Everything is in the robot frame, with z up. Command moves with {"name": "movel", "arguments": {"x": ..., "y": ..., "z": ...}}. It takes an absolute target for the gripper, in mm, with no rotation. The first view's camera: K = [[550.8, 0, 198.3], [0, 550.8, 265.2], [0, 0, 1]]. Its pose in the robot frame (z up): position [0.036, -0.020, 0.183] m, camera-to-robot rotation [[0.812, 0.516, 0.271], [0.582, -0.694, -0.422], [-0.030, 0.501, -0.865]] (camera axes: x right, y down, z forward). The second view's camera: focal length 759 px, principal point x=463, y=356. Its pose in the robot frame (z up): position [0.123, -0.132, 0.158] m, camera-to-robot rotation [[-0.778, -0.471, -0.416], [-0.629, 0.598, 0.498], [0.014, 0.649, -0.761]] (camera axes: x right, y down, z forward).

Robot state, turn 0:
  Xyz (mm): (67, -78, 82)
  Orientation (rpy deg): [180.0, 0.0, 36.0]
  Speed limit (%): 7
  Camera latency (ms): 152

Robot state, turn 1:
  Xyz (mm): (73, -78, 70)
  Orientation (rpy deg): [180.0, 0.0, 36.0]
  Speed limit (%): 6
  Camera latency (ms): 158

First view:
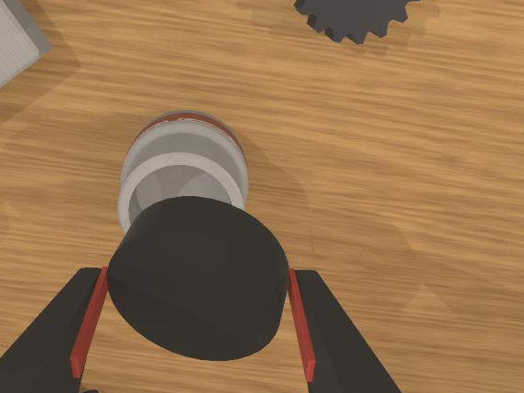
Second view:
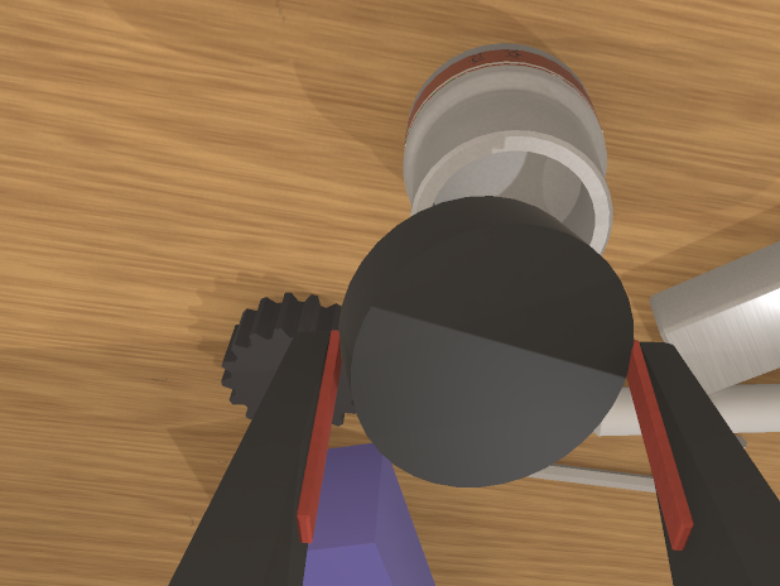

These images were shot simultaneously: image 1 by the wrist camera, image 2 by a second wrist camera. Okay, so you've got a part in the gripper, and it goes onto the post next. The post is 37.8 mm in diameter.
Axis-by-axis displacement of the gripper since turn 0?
(6, 0, -12)
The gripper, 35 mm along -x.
{"name": "movel", "arguments": {"x": 38, "y": -78, "z": 70}}
